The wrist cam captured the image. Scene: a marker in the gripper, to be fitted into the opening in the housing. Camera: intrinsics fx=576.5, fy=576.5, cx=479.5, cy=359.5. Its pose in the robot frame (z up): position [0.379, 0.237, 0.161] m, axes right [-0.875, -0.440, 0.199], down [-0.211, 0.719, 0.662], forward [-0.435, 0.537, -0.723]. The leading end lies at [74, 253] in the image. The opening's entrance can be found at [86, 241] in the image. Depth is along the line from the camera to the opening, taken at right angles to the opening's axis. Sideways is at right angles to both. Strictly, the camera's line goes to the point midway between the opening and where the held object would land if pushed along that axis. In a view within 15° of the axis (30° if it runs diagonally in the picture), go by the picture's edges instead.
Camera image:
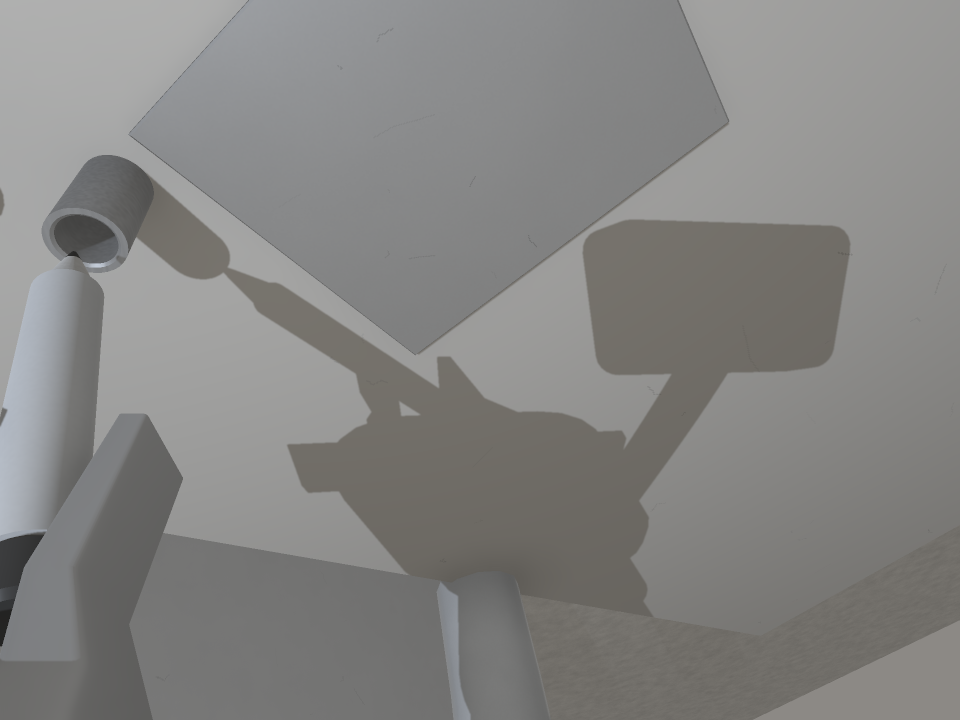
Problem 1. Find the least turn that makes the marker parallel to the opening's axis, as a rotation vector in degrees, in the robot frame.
[-5, 11, 0]

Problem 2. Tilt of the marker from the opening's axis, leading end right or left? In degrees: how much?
Left, 9 degrees

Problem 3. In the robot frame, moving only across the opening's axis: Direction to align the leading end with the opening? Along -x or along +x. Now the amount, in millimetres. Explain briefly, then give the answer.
Move right ≈ 0.8 mm, along [-0.96, 0.29, 0.00]
Move to the far side ≈ 2.0 mm, along [0.29, 0.96, 0.00]
x: 0.8 × -0.96 + 2.0 × 0.29 = -0.2 mm
Answer: -x, 0.2 mm

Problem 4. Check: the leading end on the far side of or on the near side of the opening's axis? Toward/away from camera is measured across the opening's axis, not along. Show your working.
Leading end at [74, 253], opening at [86, 241]
Gap along the axis ≈ 8.8 mm
Pushed straight in, it lands at [85, 233]
Its miss has a component of 7.1 px to the near side
Scale that way ≈ 3.49 px/mm
Offset = 7.1 / 3.49 = 2.0 mm
Answer: Near side

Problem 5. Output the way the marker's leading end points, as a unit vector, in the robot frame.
[0.19, 0.08, -0.98]
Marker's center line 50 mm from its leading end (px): [51, 406]
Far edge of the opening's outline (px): [74, 260]
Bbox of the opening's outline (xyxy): [53, 216, 117, 265]
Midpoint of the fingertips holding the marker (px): [74, 448]
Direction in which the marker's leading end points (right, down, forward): [-0.40, -0.63, 0.67]
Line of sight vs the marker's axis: 31 degrees
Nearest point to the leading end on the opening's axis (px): [74, 261]
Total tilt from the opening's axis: 12 degrees
